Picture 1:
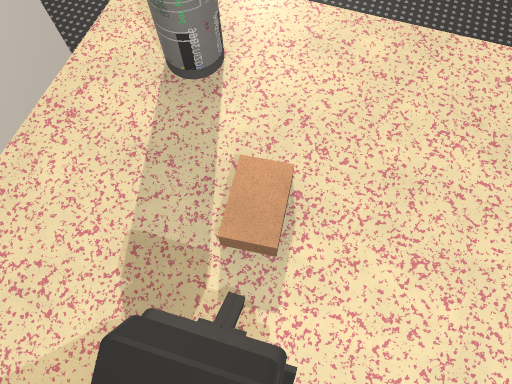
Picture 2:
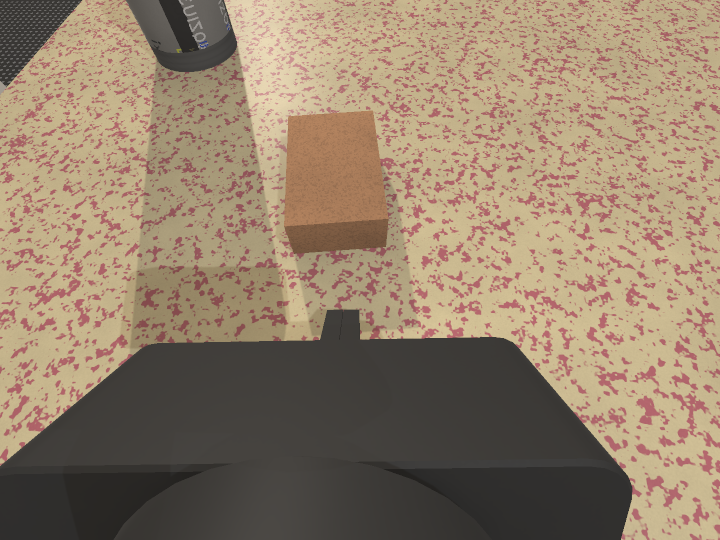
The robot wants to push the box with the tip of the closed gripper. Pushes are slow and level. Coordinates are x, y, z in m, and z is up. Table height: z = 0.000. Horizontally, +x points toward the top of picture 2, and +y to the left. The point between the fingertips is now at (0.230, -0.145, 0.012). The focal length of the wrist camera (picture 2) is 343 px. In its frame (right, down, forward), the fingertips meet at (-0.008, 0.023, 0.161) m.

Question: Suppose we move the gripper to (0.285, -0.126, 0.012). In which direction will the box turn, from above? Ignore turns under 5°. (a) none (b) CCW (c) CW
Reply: c

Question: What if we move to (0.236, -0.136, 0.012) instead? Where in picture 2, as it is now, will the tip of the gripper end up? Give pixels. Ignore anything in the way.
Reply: (324, 305)

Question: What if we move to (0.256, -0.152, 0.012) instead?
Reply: (358, 269)

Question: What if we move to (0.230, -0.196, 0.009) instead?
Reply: (450, 319)

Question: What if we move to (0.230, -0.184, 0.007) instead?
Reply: (424, 320)
